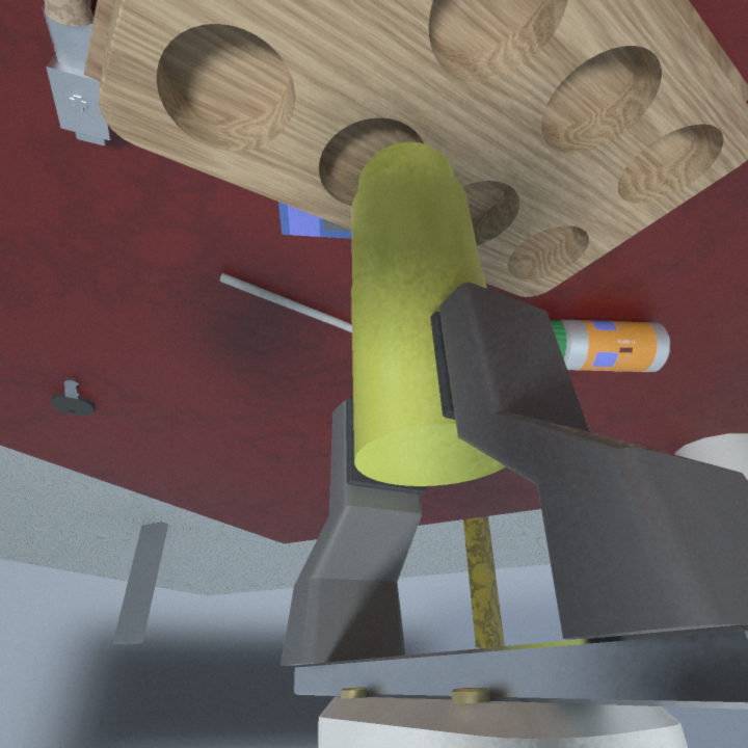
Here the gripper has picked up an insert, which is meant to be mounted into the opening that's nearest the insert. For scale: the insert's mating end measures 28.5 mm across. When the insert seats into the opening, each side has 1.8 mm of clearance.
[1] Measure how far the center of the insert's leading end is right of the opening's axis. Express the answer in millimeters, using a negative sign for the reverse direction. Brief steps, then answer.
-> Tip at [405, 183], opening at [372, 167]
Gap along the axis ≈ 4.9 mm
Pushed straight in, it lands at [402, 172]
Its miss has a component of 28.0 px right
Scale that way ≈ 3.38 px/mm
Offset = 28.0 / 3.38 = 8.3 mm
=> 8.3
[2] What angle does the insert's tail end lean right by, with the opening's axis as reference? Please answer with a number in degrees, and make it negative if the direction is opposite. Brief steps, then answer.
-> Tip at [405, 183]
50 mm back along its center line: [420, 317]
If it were straight, that would be at [440, 326]
The difference has a component of 18.0 px left
At about 4.05 px/mm, that's 18.0 / 4.05 = 4.4 mm
Its tail end leans asin(4.4 / 50) = 5° that way, so its tip points right
=> -5
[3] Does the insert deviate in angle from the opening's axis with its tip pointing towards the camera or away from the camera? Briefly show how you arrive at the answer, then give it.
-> Tip at [405, 183]
50 mm back along its center line: [420, 317]
If it were straight, that would be at [440, 326]
The difference has a component of 11.9 px towards the camera
At about 2.01 px/mm, that's 11.9 / 2.01 = 5.9 mm
Its tail end leans asin(5.9 / 50) = 7° that way, so its tip points away from the camera
=> away
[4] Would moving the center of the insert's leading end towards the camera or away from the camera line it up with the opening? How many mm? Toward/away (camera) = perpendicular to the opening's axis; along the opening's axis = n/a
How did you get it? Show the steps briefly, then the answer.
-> Tip at [405, 183], opening at [372, 167]
Gap along the axis ≈ 4.9 mm
Pushed straight in, it lands at [402, 172]
Its miss has a component of 12.8 px away from the camera
Scale that way ≈ 2.64 px/mm
Offset = 12.8 / 2.64 = 4.8 mm
=> towards, 4.8 mm
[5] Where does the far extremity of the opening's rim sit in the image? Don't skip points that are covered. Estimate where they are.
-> [383, 205]
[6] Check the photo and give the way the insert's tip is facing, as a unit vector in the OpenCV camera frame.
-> [-0.04, -0.85, 0.52]
